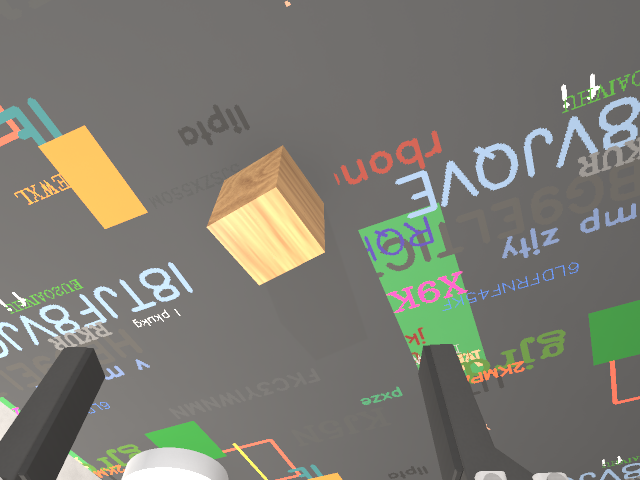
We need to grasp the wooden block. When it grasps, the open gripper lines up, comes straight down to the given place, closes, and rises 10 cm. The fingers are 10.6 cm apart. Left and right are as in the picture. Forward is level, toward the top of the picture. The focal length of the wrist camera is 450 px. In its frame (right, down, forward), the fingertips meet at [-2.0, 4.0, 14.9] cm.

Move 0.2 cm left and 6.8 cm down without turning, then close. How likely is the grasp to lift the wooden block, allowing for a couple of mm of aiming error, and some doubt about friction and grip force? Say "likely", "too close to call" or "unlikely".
too close to call

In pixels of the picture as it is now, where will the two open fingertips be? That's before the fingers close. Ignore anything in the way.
[155, 245] and [387, 243]

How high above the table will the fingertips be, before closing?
4.6 cm
